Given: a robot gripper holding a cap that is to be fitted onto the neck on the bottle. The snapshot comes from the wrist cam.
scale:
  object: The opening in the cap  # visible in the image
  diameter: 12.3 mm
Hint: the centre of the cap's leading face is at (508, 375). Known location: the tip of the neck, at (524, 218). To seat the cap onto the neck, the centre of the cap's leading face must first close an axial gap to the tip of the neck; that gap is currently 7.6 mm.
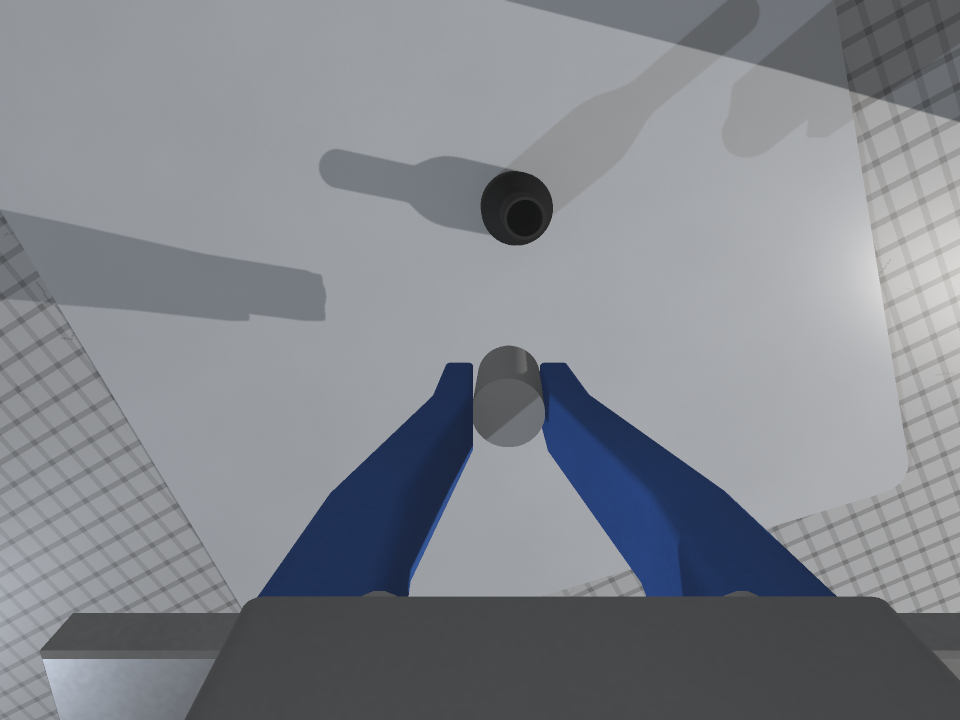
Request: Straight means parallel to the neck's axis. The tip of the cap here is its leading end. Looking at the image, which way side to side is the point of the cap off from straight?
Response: Right

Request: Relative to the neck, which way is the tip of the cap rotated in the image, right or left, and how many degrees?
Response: Right, 4 degrees

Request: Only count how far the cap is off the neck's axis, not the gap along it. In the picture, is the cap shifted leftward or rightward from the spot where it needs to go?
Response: It's shifted leftward.

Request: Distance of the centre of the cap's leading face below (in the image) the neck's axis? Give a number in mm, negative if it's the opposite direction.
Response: 39.5

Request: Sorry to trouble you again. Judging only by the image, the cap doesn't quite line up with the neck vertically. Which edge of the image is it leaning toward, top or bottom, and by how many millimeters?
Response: Bottom, 39.5 mm

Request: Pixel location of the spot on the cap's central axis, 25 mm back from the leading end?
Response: (508, 410)

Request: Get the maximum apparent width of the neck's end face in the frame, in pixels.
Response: 45 px

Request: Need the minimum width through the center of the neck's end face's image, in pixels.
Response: 43 px

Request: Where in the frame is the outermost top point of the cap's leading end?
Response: (509, 345)

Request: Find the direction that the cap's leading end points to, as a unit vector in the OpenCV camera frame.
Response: [0.06, -0.29, 0.96]

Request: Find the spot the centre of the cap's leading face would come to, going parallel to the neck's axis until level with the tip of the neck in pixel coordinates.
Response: (507, 365)

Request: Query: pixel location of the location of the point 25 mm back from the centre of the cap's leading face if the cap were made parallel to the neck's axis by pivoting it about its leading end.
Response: (515, 413)
